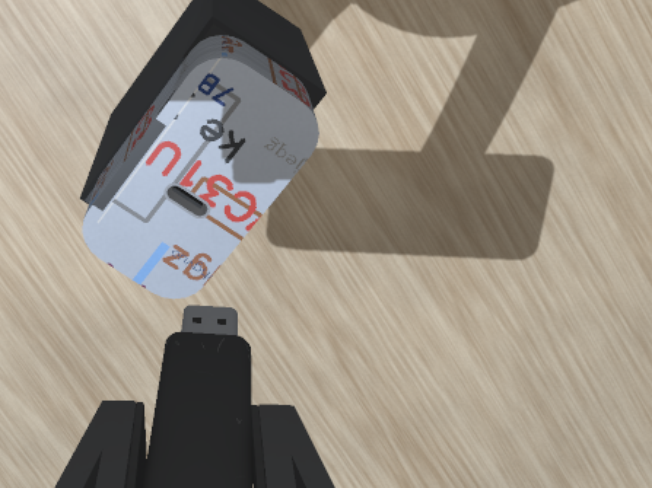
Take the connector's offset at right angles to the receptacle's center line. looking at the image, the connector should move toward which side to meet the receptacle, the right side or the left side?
the left side
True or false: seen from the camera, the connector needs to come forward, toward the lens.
True
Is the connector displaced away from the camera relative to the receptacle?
Yes
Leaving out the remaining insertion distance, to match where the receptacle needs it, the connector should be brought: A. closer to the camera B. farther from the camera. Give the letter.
A
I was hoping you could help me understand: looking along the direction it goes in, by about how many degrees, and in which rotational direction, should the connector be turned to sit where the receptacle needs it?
36° clockwise
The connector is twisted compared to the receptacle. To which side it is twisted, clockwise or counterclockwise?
Counterclockwise
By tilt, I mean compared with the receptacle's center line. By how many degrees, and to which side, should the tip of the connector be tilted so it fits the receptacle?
2° to the left
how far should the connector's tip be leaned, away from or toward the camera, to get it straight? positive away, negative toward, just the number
-2°
